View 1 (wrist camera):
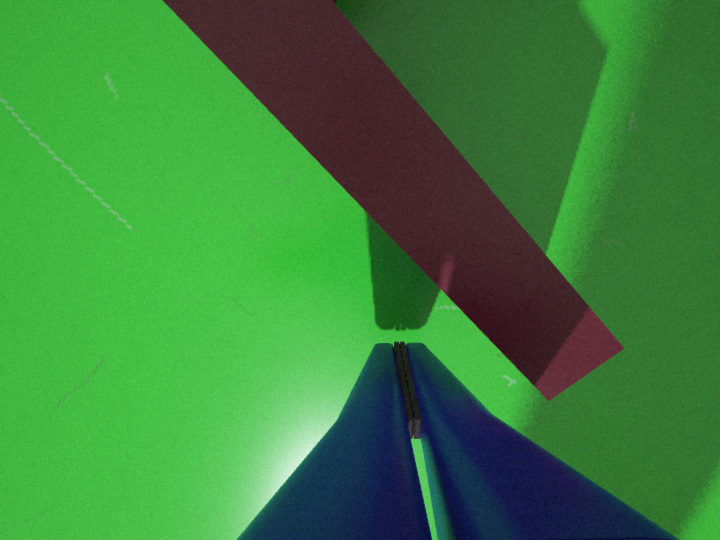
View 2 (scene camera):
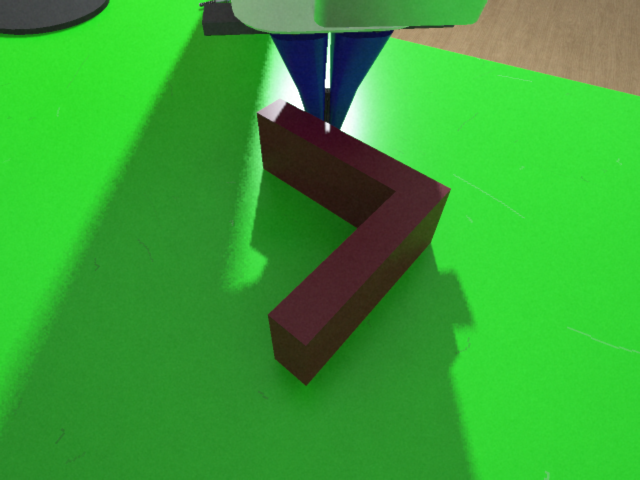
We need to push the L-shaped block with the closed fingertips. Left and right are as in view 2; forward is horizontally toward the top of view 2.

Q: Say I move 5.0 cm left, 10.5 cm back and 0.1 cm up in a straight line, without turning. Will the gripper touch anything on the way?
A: Yes
